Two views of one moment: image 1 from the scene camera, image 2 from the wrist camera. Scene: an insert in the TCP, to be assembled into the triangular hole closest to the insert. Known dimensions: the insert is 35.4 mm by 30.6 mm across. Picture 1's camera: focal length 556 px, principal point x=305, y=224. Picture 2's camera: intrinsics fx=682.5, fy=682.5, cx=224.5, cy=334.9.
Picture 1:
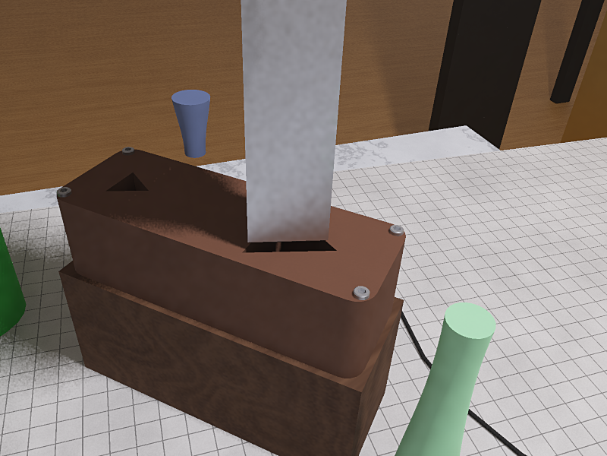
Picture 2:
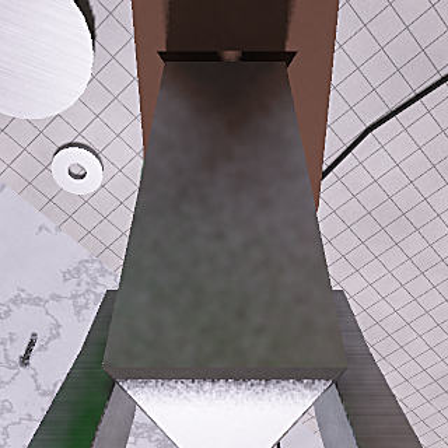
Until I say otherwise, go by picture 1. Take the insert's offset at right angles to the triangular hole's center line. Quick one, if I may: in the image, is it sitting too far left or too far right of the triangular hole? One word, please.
left
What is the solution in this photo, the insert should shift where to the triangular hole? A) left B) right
B
